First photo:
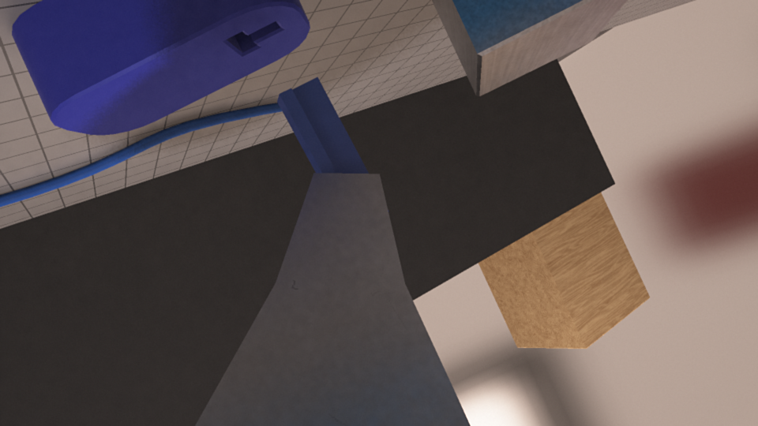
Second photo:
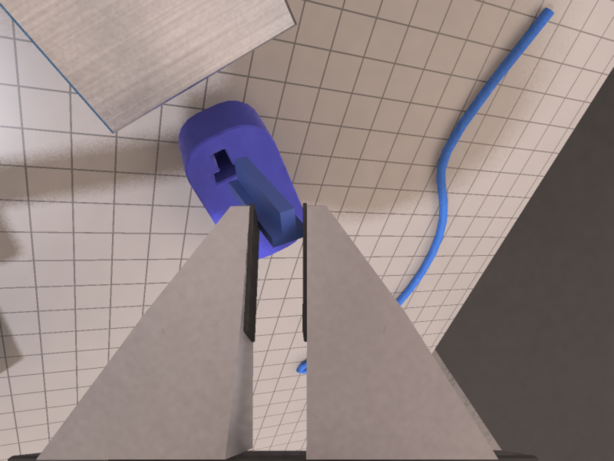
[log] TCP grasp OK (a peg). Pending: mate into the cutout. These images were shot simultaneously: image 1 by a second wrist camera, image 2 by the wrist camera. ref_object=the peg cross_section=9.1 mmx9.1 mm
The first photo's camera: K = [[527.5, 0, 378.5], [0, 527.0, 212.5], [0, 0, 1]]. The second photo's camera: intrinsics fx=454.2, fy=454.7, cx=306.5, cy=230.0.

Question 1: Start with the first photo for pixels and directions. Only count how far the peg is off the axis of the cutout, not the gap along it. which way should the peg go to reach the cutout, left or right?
left
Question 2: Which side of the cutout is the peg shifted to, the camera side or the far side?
The far side, 4 mm.
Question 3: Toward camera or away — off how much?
4 mm away from the camera.
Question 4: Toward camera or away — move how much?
4 mm toward the camera.
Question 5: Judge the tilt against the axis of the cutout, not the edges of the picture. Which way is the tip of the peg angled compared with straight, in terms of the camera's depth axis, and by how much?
Toward the camera, 9°
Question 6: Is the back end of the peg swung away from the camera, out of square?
Yes
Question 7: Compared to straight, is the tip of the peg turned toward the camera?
Yes
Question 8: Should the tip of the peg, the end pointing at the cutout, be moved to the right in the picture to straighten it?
Yes
